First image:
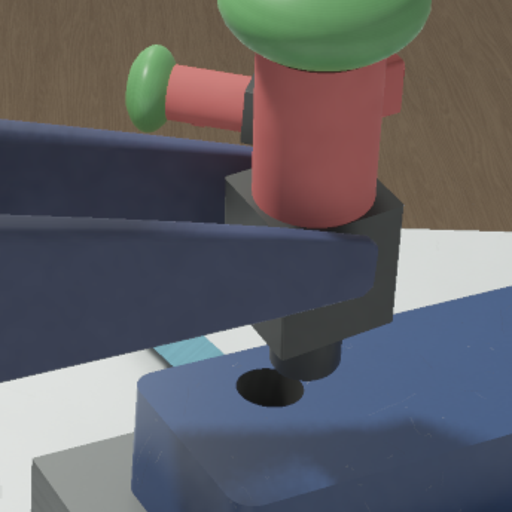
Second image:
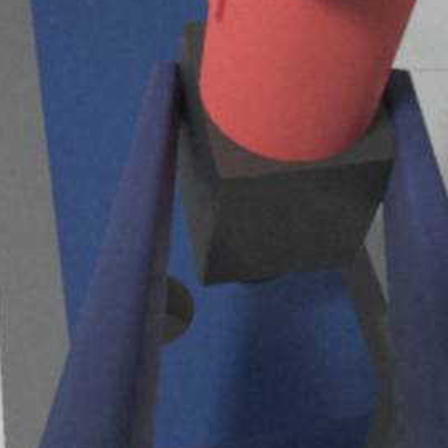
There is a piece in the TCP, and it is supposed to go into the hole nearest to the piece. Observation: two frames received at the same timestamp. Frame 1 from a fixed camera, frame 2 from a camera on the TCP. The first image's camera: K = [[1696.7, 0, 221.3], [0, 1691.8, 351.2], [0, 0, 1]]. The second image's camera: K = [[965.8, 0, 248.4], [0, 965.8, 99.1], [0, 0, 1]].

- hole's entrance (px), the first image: (270, 387)
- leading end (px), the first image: (304, 358)
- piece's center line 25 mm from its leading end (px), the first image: (311, 235)
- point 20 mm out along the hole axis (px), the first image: (280, 289)
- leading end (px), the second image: (248, 246)
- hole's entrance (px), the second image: (152, 308)
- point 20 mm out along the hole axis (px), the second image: (145, 223)
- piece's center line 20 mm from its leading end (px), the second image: (270, 159)
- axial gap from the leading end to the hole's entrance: 14.8 mm
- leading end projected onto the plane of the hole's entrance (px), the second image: (246, 307)
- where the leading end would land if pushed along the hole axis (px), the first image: (295, 432)

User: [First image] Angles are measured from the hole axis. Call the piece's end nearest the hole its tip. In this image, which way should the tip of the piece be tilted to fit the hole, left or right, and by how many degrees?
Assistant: Left, 3 degrees

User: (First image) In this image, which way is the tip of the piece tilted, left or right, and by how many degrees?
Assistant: Right, 3 degrees

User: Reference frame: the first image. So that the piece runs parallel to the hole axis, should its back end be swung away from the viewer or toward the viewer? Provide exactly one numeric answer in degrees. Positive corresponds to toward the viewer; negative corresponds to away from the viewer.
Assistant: -8

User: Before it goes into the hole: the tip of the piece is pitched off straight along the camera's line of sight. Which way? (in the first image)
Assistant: Away from the lens

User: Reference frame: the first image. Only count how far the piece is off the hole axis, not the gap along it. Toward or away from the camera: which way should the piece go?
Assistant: Away from the camera

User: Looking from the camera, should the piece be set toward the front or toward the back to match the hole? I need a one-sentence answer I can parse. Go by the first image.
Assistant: It should be set toward the back.

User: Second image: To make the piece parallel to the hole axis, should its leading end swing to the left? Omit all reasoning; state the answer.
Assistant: no

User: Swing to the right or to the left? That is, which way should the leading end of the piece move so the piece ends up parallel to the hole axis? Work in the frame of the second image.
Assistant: right
